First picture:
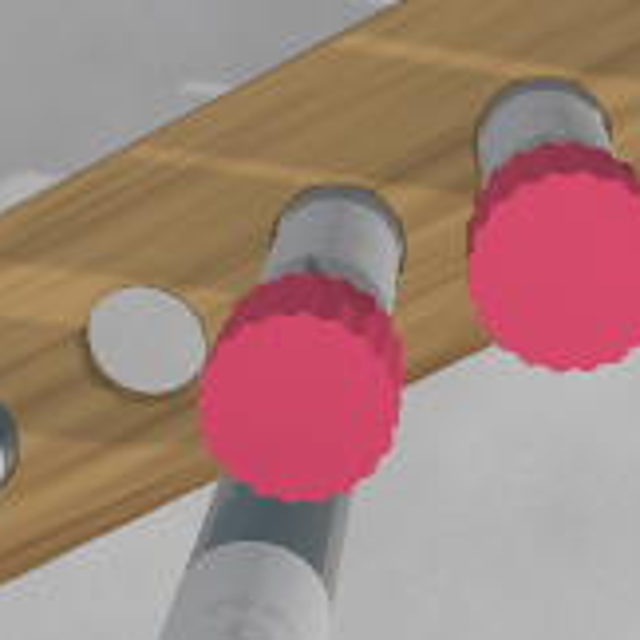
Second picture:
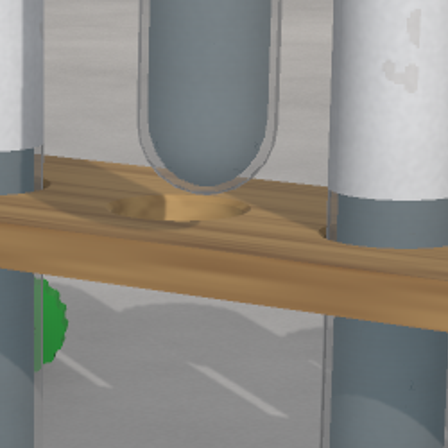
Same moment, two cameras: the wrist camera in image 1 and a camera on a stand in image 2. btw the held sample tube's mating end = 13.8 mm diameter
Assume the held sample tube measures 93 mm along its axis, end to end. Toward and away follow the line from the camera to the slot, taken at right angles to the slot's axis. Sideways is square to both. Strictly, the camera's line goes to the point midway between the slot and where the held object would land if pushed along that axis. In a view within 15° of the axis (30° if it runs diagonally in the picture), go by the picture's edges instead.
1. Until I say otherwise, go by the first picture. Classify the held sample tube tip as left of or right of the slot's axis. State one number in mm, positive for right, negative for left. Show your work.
Tip at (302, 430), slot at (142, 348)
Gap along the axis ≈ 5.2 mm
Pushed straight in, it lands at (306, 414)
Its miss has a component of 176.8 px right
Scale that way ≈ 8.66 px/mm
Offset = 176.8 / 8.66 = 20.4 mm
Answer: 20.4

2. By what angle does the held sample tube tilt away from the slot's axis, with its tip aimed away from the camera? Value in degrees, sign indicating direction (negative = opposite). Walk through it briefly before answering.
If it were straight, the held sample tube would be seen about 22° from end-on
It's seen about 21° from end-on
Its rear end leans 22 - 21 = 1° towards the camera, so its tip points away from the camera
Answer: 1

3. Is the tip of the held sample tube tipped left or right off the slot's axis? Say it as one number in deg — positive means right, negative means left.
1

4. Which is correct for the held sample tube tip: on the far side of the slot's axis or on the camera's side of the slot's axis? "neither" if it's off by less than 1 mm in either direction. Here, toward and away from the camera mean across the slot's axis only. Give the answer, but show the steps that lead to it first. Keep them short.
The first picture: tip at (302, 430), slot at (142, 348)
The second picture: tip at (205, 192), slot at (178, 207)
Let g be the gap along the axis, d the offset away from the first picture's camera, and s the offset to the right in the first picture
s ≈ 20.4 mm
In the first picture it looks -0.3 mm out along the axis: 0.36 g + 0.92 d - 0.13 s = -0.3
In the second picture it looks 1.5 mm out along the axis: 0.98 g - 0.03 d - 0.18 s = 1.5
Solving: g = 5.3 mm, d = 0.5 mm
Answer: neither
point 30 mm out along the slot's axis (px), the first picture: (89, 444)
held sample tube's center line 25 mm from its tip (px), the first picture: (278, 518)
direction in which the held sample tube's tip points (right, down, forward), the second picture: [-0.01, 0.96, 0.27]
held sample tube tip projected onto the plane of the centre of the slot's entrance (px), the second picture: (204, 244)
